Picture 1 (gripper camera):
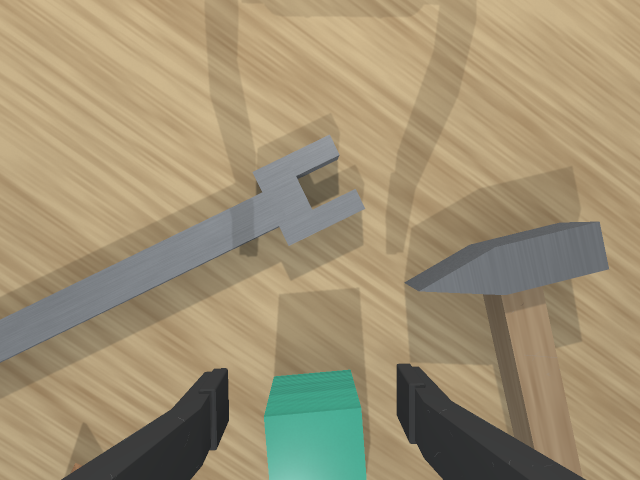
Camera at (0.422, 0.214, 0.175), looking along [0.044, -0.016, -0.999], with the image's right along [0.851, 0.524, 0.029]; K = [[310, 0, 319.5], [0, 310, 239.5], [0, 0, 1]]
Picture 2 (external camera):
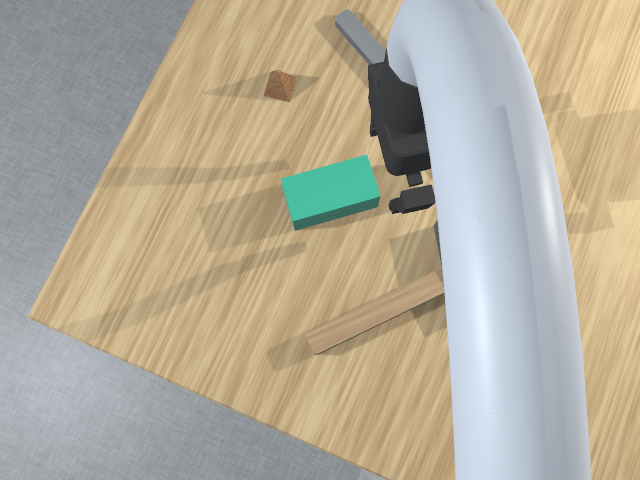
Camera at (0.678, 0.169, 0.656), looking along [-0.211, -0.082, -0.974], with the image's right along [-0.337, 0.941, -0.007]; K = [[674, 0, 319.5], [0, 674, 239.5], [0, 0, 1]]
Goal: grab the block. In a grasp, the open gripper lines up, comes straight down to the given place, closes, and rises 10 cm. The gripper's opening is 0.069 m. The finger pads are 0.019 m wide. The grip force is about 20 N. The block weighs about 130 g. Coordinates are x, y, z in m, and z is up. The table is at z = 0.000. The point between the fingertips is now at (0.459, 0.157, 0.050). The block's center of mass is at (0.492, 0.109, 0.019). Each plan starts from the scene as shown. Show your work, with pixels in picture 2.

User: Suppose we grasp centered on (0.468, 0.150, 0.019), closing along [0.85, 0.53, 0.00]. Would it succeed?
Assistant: Open fingertips: (369, 152) and (385, 217)
Their height above the table: 0.019 m
Way in: clear.
The fingers overlap it by 0.019 m from their tips.
Width at the pads: 0.043 m
Once gripped, the pads press on it head-on.
Weight: about 130 g
Center of mass: (330, 193), 0.043 m horizontally from the middle of where it's gripped
The pads can hold that.
Answer: Yes.

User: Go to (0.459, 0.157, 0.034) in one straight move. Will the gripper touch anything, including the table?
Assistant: Path of the gripper's tip: (390, 168) to (389, 173)
Height above the table: 0.050 m to 0.034 m
Nothing is in the way.
Answer: No

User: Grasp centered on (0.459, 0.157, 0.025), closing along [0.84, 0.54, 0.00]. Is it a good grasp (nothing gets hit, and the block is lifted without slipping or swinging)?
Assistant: Open fingertips: (379, 144) and (396, 209)
Their height above the table: 0.025 m
Way in: clear.
Between the pads: nothing. They close 0.004 m to the side of it.
Answer: No

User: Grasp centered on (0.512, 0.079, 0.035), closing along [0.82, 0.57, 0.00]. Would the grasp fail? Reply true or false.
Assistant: Open fingertips: (285, 164) and (303, 230)
Their height above the table: 0.035 m
Way in: clear.
The fingers overlap it by 0.004 m from their tips.
Width at the pads: 0.043 m
Once gripped, the pads press on it head-on.
Weight: about 130 g
Center of mass: (330, 193), 0.036 m horizontally from the middle of where it's gripped
The pads can hold that.
Answer: false

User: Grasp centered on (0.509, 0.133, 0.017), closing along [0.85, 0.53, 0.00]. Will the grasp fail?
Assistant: Open fingertips: (339, 184) and (355, 250)
Their height above the table: 0.017 m
Way in: a finger hits the block at (349, 170).
Answer: Yes

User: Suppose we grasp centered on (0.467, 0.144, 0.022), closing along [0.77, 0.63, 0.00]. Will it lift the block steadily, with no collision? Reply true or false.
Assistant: Open fingertips: (360, 149) and (385, 212)
Their height above the table: 0.022 m
Way in: clear.
The fingers overlap it by 0.016 m from their tips.
Width at the pads: 0.044 m
Once gripped, the pads press on it head-on.
Weight: about 130 g
Center of mass: (330, 193), 0.041 m horizontally from the middle of where it's gripped
The pads can hold that.
Answer: true
